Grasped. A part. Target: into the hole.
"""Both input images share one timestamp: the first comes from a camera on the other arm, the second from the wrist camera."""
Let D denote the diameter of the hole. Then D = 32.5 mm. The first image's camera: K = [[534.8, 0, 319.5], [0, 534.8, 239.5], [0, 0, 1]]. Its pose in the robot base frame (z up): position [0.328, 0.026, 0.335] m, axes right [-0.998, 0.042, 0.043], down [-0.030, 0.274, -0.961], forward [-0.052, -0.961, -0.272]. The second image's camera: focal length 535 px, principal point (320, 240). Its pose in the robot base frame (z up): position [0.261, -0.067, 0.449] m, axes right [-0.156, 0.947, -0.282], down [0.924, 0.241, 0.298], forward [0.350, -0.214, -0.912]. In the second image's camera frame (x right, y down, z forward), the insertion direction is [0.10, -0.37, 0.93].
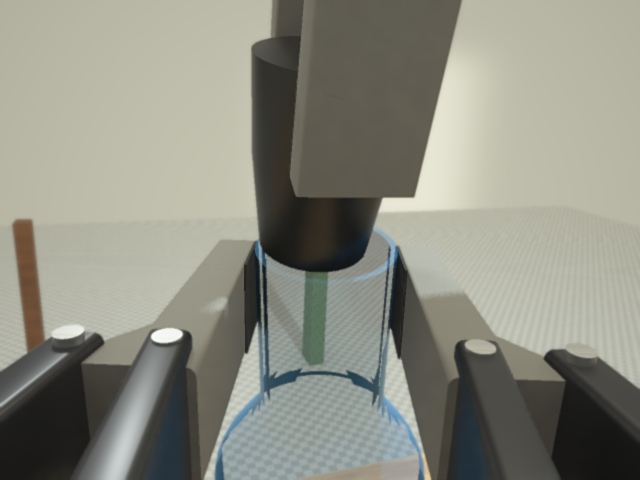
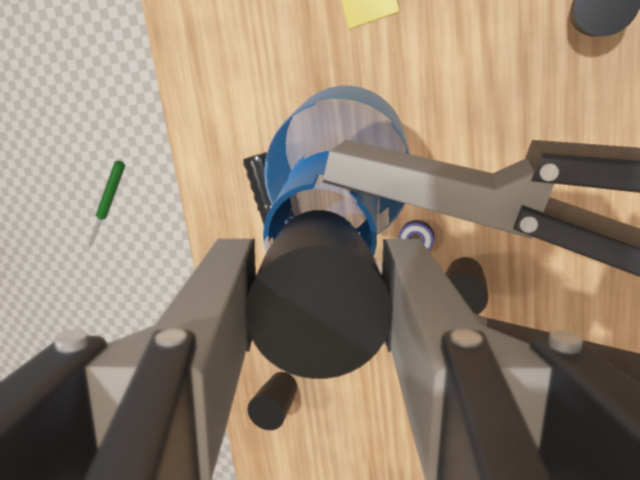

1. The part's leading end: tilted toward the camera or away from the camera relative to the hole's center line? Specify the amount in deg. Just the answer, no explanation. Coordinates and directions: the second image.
Away, 5.0°

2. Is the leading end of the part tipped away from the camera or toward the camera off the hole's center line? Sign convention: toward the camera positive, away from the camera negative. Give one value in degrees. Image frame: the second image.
-5.0

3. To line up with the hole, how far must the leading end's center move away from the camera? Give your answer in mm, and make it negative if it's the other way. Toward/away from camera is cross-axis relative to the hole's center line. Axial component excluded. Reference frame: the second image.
-3.3

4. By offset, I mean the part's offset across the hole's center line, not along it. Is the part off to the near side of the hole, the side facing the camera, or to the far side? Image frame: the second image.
far
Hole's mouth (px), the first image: (326, 246)
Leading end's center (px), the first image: (312, 241)
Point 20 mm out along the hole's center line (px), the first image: (328, 171)
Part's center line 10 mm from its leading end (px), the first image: (316, 206)
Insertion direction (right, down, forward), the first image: [-0.02, 0.89, 0.45]
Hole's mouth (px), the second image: (319, 239)
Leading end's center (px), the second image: (318, 251)
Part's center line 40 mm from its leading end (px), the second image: (318, 305)
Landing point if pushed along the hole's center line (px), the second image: (319, 249)
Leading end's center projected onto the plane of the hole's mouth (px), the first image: (312, 247)
